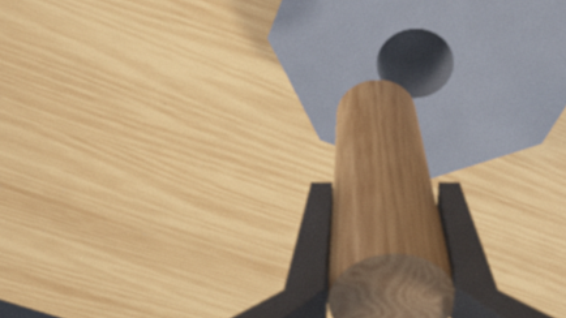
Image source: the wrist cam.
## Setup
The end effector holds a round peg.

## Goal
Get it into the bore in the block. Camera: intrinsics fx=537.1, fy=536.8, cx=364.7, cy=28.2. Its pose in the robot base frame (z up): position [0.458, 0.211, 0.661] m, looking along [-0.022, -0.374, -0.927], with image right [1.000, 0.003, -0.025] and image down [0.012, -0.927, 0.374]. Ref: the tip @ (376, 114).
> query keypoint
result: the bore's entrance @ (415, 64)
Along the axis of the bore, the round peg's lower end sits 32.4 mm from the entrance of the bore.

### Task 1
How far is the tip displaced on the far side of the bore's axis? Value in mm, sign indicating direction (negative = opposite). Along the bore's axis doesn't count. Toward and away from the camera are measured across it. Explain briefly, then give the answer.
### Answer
Tip at (376, 114), bore at (415, 64)
Gap along the axis ≈ 32.4 mm
Pushed straight in, it lands at (377, 61)
Its miss has a component of 4.6 px to the near side
Scale that way ≈ 2.83 px/mm
Offset = 4.6 / 2.83 = 1.6 mm
=> -1.6

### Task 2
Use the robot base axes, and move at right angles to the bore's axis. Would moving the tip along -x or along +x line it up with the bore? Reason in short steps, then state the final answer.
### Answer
Move right ≈ 12.0 mm, along [1.00, 0.08, 0.00]
Move to the far side ≈ 1.6 mm, along [0.08, -1.00, 0.00]
x: 12.0 × 1.0 + 1.6 × 0.08 = 12.1 mm
=> +x

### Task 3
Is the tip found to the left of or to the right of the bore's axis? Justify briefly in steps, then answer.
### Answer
Tip at (376, 114), bore at (415, 64)
Gap along the axis ≈ 32.4 mm
Pushed straight in, it lands at (377, 61)
Its miss has a component of 37.8 px left
Scale that way ≈ 3.14 px/mm
Offset = 37.8 / 3.14 = 12.0 mm
=> left

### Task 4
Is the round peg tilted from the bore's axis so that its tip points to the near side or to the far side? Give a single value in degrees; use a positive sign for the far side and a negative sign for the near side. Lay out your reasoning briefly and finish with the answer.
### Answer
If it were straight, the round peg would be seen about 31° from end-on
It's seen about 32° from end-on
Its tail end leans 32 - 31 = 1° to the far side, so its tip points to the near side
=> -1

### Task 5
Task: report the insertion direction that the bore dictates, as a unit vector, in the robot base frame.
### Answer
[0.00, 0.00, -1.00]

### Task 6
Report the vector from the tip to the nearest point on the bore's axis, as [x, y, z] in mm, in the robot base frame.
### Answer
[12.1, -0.6, 0.0]

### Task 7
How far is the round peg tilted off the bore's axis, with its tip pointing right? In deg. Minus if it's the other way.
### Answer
-3

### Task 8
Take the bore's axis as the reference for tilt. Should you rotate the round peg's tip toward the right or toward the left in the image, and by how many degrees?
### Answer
Toward the right, 3°

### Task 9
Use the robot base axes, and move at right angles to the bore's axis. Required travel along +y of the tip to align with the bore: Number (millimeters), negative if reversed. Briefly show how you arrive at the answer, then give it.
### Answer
Move right ≈ 12.0 mm, along [1.00, 0.08, 0.00]
Move to the far side ≈ 1.6 mm, along [0.08, -1.00, 0.00]
y: 12.0 × 0.08 + 1.6 × -1.0 = -0.6 mm
=> -0.6
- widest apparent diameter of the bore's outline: 78 px
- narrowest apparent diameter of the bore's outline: 69 px
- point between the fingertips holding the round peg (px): (385, 204)
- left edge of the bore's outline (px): (376, 66)
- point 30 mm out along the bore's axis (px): (421, 113)
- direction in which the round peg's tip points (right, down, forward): [-0.02, -0.38, 0.92]
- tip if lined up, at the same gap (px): (422, 117)
